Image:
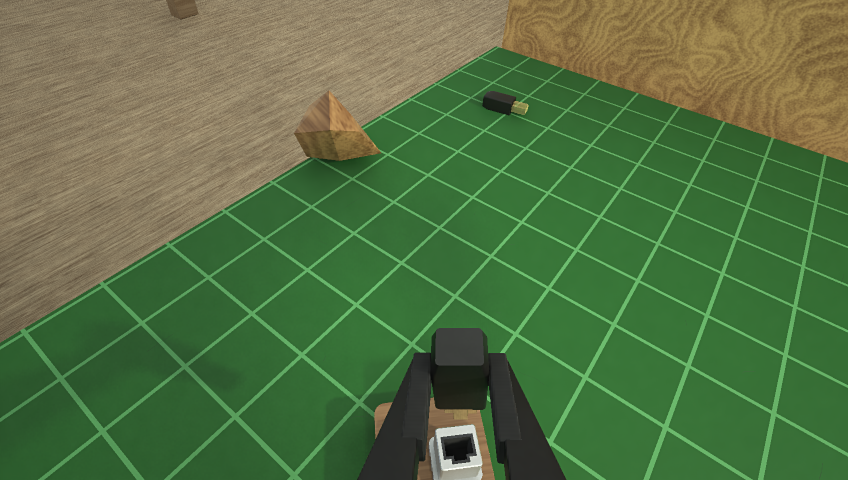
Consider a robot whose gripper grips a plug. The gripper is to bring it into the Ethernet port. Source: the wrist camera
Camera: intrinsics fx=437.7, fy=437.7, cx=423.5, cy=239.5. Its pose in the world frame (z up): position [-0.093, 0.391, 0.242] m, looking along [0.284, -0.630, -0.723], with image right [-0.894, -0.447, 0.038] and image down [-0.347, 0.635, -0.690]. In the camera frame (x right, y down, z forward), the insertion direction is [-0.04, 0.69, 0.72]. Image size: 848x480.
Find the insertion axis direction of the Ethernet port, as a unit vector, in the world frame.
[0.00, 0.00, -1.00]
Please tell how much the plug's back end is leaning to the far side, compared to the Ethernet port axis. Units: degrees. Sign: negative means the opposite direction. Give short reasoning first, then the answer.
If it were straight, the plug would be seen about 24° from end-on
It's seen about 20° from end-on
Its back end leans 24 - 20 = 4° to the near side, so its tip points to the far side
Answer: -4
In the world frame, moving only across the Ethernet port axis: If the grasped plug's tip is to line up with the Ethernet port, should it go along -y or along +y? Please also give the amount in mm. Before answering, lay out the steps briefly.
Move right ≈ 3.3 mm, along [-0.99, -0.16, 0.00]
Move to the far side ≈ -0.1 mm, along [0.16, -0.99, 0.00]
y: 3.3 × -0.16 + -0.1 × -0.99 = -0.4 mm
Answer: 0.4 mm -y
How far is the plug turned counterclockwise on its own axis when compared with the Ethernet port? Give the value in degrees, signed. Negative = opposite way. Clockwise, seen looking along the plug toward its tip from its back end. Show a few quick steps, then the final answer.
Across its tip, its midline runs from (444, 404) to (476, 404)
Matched to the Ethernet port, that would run from (445, 406) to (475, 401)
So it's rolled about 10° clockwise
Answer: -10
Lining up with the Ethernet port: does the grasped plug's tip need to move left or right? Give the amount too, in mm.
3.3 mm right
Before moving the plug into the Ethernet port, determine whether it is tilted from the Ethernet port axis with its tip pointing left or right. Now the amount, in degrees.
5 degrees right
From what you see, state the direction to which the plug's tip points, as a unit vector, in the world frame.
[-0.07, -0.10, -0.99]
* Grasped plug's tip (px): (460, 404)
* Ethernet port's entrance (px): (458, 446)
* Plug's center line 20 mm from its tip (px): (460, 382)
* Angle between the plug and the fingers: 59 degrees
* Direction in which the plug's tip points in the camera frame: [0.07, 0.65, 0.76]
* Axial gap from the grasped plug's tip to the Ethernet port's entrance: 41.1 mm
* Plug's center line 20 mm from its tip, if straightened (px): (466, 379)
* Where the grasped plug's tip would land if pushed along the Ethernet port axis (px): (451, 443)
